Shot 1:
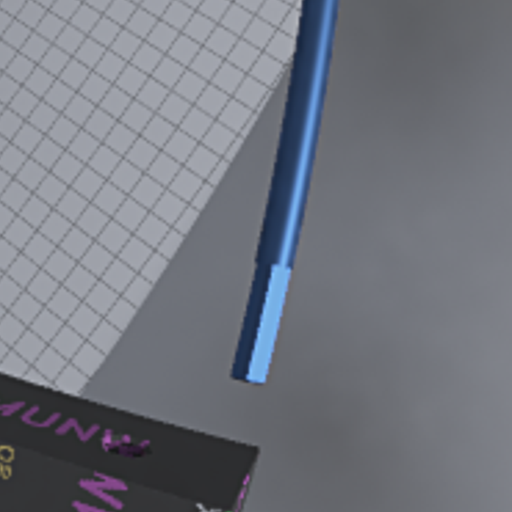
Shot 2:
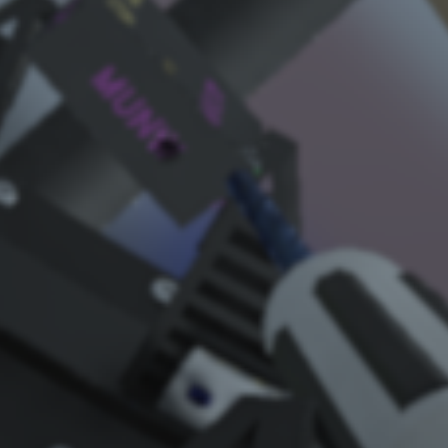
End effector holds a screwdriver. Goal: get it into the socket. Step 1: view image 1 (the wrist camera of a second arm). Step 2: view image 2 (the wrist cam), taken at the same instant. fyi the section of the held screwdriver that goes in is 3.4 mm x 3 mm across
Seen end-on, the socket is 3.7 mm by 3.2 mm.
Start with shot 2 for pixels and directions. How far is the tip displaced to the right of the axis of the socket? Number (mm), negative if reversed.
9.7

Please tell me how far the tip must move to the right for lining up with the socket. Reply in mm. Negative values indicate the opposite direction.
-9.7

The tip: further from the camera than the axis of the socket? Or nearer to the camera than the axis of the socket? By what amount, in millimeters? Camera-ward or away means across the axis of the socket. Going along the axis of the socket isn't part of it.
0.0 mm

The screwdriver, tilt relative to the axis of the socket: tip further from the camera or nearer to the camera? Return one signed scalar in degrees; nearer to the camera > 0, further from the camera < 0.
-13

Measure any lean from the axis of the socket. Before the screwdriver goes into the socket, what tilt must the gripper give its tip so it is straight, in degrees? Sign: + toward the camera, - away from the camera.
+13°

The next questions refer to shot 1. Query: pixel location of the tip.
(246, 380)

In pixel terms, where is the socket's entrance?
(126, 445)

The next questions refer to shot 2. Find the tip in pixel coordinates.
(238, 180)

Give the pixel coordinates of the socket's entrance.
(165, 148)

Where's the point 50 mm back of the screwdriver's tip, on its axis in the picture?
(313, 283)

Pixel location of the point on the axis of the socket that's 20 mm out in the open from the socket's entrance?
(149, 208)

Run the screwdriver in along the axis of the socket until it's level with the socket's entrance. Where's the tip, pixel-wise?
(239, 163)

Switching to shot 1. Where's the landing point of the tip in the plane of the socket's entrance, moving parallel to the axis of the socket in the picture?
(229, 444)
